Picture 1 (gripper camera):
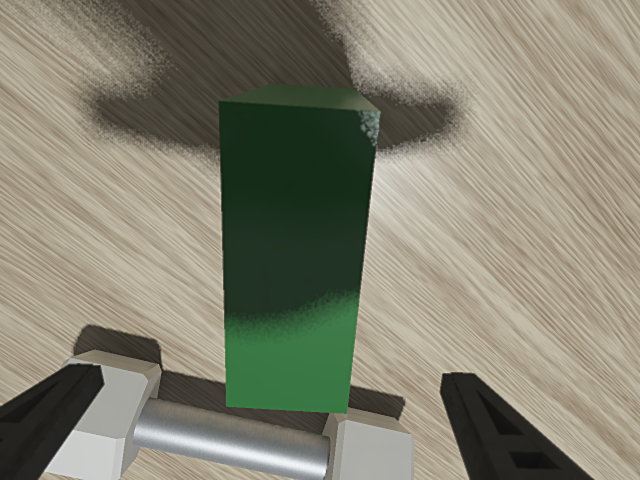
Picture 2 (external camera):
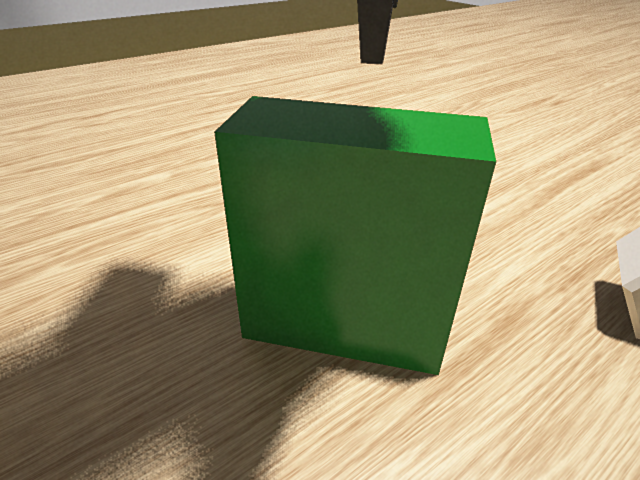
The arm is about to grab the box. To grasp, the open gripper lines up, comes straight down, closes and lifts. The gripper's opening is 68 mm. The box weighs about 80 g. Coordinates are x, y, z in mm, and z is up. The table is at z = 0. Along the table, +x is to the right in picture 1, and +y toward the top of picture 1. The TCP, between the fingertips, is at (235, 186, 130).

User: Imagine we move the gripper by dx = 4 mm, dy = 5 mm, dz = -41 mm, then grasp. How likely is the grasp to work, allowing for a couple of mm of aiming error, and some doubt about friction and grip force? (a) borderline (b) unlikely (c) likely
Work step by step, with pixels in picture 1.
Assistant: Open fingertips: (181, 264) and (420, 270)
Their height above the table: 89 mm
Way in: clear.
The fingers overlap it by 10 mm from their tips.
Width at the pads: 36 mm
Once gripped, the pads press on it head-on.
Weight: about 80 g
Center of mass: (302, 218), 2 mm horizontally from the middle of where it's gripped
The pads can hold that.
Answer: c
